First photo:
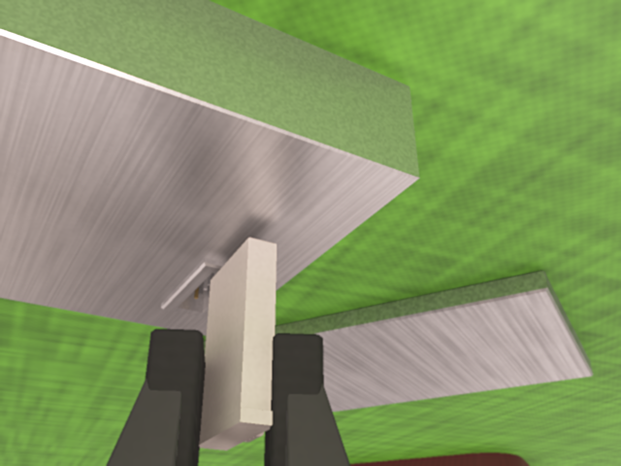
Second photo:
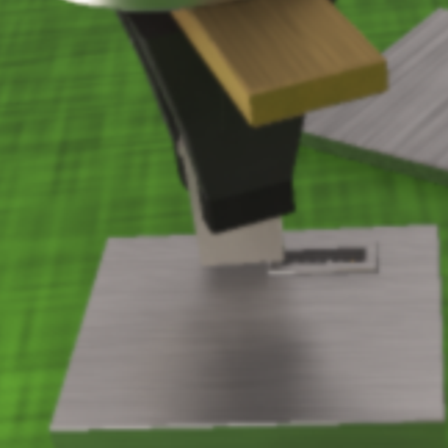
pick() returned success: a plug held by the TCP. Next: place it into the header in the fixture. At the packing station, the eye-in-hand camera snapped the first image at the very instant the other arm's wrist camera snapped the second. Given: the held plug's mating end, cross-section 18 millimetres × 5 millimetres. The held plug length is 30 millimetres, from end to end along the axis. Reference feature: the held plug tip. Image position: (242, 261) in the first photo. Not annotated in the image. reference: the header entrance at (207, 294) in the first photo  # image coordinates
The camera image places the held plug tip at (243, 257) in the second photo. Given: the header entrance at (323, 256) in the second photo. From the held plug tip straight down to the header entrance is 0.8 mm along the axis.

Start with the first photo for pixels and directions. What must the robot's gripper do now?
Roll the plug 3° clockwise, as seen from its tail end. Move the plug 6.0 mm to the left and 16.5 mm away from the viewer. Then push it straight in.
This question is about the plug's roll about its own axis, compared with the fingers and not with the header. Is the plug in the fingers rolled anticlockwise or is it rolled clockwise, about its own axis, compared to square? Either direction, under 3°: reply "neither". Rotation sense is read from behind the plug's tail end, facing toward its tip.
clockwise
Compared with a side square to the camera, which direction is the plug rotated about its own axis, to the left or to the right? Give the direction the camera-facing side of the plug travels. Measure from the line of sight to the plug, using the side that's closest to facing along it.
right
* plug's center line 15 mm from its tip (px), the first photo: (237, 343)
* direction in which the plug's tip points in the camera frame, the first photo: [0.00, -0.87, 0.49]
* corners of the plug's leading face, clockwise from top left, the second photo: (203, 253), (284, 248), (283, 261), (201, 266)
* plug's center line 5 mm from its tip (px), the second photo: (240, 238)
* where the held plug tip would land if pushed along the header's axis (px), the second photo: (243, 260)
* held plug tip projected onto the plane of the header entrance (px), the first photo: (242, 257)
